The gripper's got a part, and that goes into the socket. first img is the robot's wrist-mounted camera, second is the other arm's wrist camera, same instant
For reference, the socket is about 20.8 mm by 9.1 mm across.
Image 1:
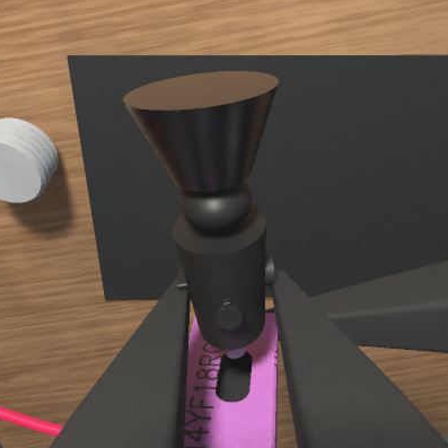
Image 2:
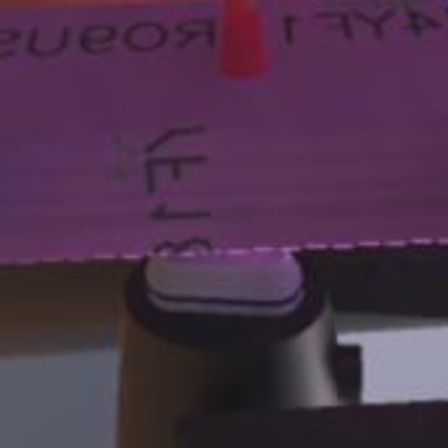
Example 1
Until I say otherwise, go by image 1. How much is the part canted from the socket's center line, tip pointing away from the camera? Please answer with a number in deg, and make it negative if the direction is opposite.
0
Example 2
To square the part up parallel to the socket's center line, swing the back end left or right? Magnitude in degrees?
right, 4°
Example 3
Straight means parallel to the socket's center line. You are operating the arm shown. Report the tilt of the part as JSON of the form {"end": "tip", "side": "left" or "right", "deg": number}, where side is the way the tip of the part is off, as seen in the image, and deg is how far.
{"end": "tip", "side": "right", "deg": 4}
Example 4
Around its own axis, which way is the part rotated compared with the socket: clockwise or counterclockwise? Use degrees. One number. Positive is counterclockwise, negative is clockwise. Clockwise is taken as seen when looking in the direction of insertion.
8
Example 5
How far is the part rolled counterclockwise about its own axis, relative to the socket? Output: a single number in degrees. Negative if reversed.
8
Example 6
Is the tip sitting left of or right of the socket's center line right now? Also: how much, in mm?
right, 0.4 mm
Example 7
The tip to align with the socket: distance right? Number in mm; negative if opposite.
-0.4
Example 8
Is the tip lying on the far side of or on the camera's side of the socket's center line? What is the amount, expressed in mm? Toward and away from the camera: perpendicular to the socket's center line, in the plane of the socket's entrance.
far side, 3.5 mm
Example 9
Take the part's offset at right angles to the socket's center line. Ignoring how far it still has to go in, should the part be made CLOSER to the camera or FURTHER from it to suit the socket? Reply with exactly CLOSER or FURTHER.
CLOSER
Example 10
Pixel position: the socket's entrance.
(234, 374)
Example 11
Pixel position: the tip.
(234, 340)
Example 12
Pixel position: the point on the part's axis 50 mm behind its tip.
(212, 170)
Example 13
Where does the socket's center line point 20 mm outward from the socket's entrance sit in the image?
(231, 312)
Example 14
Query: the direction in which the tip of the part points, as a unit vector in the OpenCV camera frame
[0.10, 0.93, 0.34]
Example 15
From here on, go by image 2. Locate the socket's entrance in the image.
(249, 187)
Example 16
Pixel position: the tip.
(221, 248)
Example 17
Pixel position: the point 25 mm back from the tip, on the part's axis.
(232, 403)
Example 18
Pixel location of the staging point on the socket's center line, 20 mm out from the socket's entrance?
(255, 326)
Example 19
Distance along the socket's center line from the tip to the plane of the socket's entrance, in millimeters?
8.5 mm
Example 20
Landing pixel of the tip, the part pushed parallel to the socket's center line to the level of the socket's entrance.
(218, 188)
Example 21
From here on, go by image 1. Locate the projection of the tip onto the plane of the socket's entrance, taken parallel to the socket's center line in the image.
(235, 365)
